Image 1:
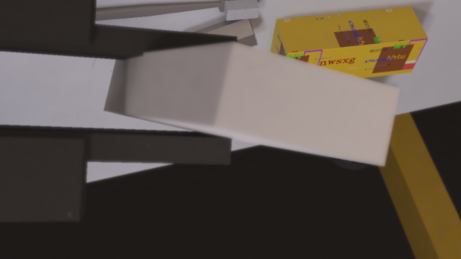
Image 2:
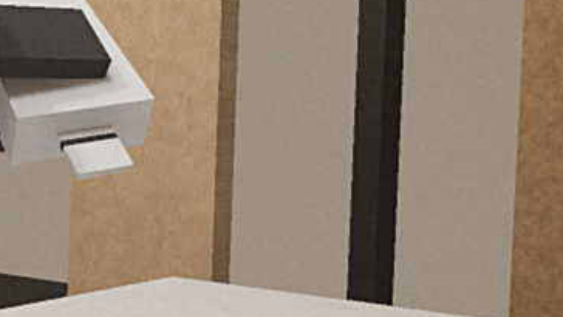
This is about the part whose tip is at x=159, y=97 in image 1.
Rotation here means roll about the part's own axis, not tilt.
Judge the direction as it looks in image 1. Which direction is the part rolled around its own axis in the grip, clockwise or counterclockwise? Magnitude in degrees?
clockwise, 10°
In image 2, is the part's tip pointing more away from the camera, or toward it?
toward
